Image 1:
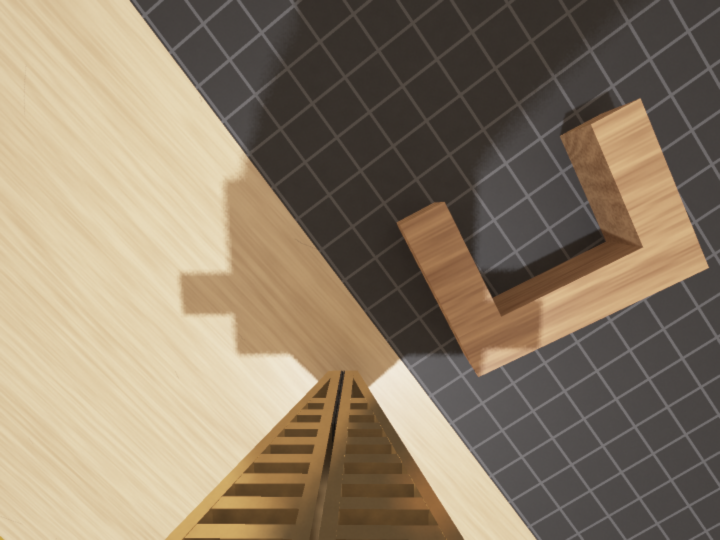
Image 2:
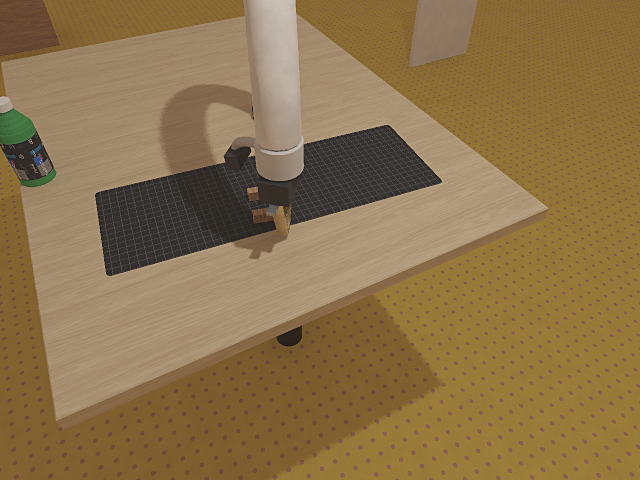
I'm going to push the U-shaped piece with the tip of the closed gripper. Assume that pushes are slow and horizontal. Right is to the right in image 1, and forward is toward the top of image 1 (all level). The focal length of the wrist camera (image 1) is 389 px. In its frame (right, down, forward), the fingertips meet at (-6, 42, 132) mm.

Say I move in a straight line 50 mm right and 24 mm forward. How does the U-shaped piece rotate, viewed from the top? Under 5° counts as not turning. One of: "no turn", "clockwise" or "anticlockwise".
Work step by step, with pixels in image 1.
The push goes from (343, 393) to (497, 327).
In image 1, it goes mostly right.
The center of mass is at (548, 259).
The push's line passes below the center of mass.
Pushing right, below the center of mass, turns it counterclockwise.
Answer: anticlockwise

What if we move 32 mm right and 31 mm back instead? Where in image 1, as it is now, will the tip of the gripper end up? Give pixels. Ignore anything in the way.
(436, 478)

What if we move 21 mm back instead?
(344, 451)

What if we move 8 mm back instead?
(343, 416)

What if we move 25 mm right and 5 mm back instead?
(417, 408)

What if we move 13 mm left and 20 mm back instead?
(306, 447)
